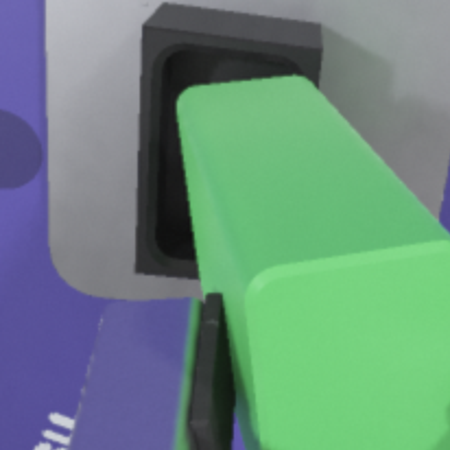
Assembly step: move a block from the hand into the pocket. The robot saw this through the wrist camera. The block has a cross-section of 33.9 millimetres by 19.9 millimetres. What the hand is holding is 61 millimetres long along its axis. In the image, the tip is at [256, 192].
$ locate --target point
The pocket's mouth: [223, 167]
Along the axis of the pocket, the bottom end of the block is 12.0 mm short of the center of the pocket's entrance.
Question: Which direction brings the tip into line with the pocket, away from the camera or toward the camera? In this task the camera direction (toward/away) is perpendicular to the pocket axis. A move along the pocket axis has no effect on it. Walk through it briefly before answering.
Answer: Tip at [256, 192], pocket at [223, 167]
Gap along the axis ≈ 12.0 mm
Pushed straight in, it lands at [259, 166]
Its miss has a component of 8.6 px toward the camera
Scale that way ≈ 5.89 px/mm
Offset = 8.6 / 5.89 = 1.5 mm
Answer: away
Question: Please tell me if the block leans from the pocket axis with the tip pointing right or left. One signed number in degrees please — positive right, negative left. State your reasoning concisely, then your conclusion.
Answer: Tip at [256, 192]
50 mm back along its center line: [339, 363]
If it were straight, that would be at [231, 363]
The difference has a component of 106.0 px right
At about 9.9 px/mm, that's 106.0 / 9.9 = 10.7 mm
Its tail end leans asin(10.7 / 50) = 12° that way, so its tip points left
Answer: -12
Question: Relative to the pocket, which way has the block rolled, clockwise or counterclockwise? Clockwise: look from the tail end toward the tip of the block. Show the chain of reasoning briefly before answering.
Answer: Across its tip, its midline runs from [194, 200] to [315, 184]
Matched to the pocket, that would run from [194, 190] to [315, 194]
So it's rolled about 10° counterclockwise
Answer: counterclockwise
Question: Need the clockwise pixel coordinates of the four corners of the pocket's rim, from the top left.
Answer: [161, 49], [300, 67], [278, 272], [153, 260]
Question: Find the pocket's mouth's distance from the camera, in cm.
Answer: 14.7 cm
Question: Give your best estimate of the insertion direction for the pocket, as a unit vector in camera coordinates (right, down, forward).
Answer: [-0.06, -0.45, 0.89]
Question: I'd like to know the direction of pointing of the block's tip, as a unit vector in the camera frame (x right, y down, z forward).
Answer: [-0.28, -0.45, 0.85]
